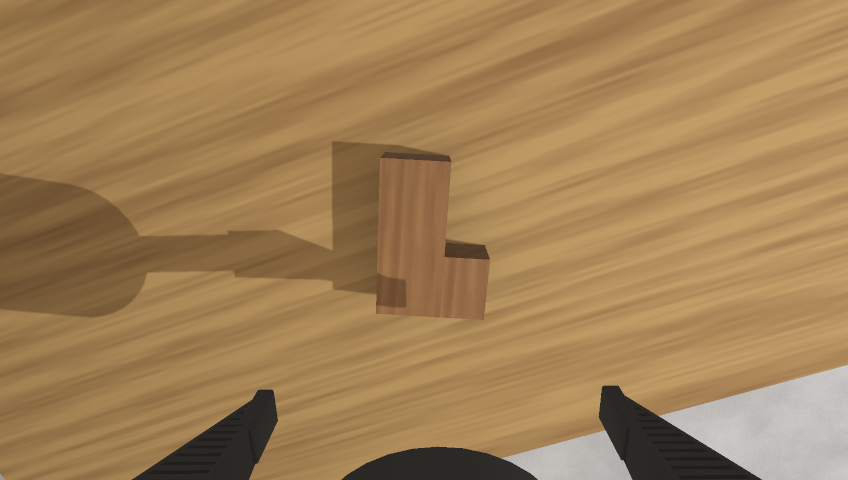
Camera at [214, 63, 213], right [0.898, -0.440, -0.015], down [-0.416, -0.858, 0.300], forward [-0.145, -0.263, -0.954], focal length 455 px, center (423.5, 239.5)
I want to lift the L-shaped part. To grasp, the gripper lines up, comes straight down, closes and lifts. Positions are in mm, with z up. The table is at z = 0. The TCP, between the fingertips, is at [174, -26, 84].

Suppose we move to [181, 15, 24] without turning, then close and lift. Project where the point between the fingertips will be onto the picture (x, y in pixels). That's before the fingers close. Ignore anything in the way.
[408, 235]

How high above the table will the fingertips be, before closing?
24 mm

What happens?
The fingers miss it, and close on air.
